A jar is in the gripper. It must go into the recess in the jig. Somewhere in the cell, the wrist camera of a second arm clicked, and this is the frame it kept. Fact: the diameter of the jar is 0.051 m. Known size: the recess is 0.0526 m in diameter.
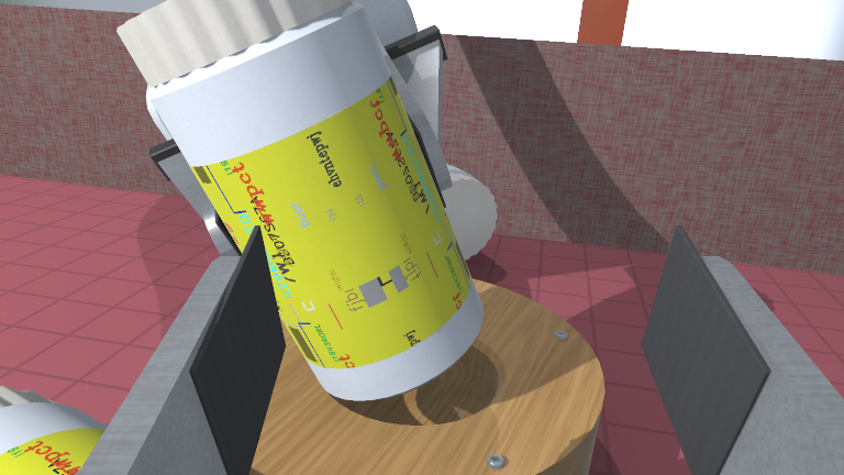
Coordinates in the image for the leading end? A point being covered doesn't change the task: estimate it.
(401, 342)

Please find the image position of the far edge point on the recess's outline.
(414, 325)

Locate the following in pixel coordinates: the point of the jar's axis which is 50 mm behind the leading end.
(326, 188)

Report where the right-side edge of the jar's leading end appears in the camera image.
(478, 317)

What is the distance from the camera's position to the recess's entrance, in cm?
18.1 cm

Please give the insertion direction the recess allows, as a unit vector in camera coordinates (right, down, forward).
[-0.06, 0.91, 0.40]

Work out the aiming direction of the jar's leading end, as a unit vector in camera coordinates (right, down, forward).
[0.35, 0.82, 0.45]

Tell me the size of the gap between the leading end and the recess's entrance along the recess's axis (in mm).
12 mm

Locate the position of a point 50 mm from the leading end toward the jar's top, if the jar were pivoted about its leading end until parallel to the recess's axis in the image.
(408, 170)

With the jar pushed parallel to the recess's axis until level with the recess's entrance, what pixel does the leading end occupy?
(400, 376)

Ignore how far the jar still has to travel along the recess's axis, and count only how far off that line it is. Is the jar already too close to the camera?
Yes

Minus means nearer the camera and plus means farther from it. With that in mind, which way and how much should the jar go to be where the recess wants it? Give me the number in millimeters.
+6 mm

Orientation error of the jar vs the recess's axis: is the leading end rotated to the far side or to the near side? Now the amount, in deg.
Far side, 5°

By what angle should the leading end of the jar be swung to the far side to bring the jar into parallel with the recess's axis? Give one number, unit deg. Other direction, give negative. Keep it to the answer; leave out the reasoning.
-5

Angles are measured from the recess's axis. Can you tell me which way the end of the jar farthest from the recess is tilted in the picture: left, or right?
Left

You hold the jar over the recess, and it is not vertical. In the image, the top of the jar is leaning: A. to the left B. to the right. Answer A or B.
A
